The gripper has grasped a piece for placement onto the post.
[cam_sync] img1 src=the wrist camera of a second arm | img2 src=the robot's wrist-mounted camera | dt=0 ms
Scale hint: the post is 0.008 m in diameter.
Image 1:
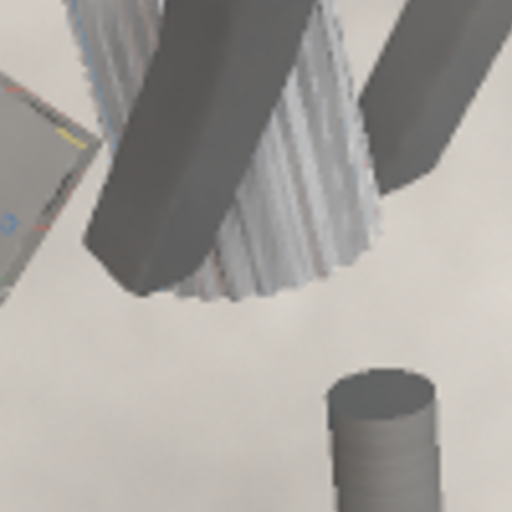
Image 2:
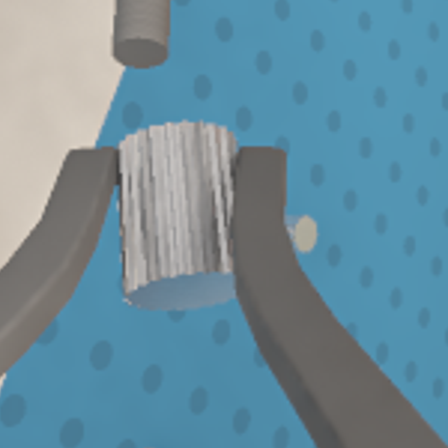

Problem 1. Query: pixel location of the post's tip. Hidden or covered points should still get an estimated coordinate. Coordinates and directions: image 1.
[381, 393]
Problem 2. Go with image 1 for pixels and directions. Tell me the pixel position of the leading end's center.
[264, 244]
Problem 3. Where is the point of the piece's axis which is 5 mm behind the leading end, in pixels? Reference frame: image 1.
[247, 178]
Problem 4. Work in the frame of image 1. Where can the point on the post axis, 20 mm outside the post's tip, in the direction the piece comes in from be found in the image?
[361, 131]
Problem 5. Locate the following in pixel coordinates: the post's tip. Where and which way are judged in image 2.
[140, 53]
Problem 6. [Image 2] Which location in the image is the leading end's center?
[176, 146]
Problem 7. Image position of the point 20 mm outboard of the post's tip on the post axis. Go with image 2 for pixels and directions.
[132, 182]
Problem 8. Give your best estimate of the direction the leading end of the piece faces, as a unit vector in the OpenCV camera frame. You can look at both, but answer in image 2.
[-0.15, -0.86, 0.48]
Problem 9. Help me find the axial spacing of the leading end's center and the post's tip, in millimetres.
12.2
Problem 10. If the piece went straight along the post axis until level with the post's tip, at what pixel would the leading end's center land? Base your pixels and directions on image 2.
[179, 71]
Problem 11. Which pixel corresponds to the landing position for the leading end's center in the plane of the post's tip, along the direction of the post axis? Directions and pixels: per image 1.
[280, 400]
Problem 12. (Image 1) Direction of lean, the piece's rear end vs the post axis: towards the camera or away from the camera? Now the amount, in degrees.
0.8° towards
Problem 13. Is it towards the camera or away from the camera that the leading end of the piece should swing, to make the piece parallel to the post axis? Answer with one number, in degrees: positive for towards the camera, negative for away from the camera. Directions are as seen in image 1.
+0.8
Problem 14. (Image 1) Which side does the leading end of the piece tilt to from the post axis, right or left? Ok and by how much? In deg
7.6° right
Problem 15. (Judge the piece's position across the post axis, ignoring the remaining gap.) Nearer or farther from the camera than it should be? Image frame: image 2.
farther
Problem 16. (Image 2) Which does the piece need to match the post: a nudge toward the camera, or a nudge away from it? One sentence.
It needs a nudge toward the camera.
